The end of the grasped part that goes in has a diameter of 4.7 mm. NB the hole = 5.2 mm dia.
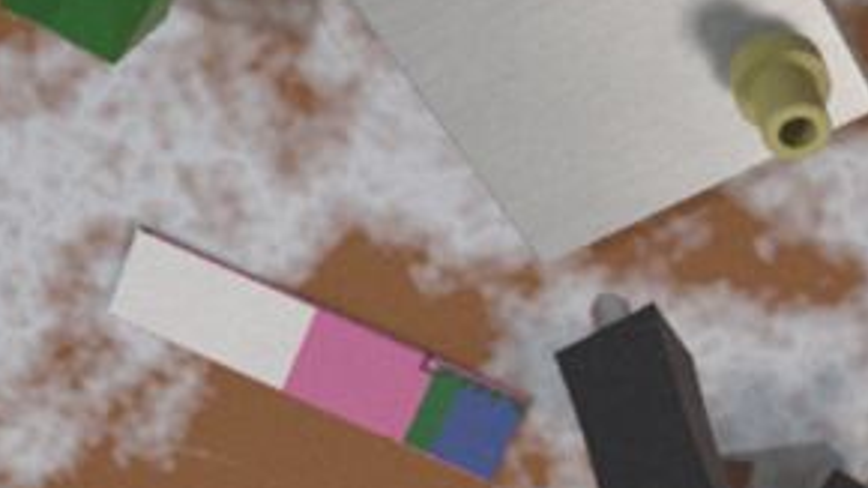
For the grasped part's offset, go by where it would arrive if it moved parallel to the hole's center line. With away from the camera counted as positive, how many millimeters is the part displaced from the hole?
-15 mm
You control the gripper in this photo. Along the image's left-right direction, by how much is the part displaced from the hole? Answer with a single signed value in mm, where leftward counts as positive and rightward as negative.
+27 mm
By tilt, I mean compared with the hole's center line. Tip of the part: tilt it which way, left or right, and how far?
5.2° to the right
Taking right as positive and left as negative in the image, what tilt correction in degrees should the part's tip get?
5.2°
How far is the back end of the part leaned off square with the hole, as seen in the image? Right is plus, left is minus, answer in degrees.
5.2°
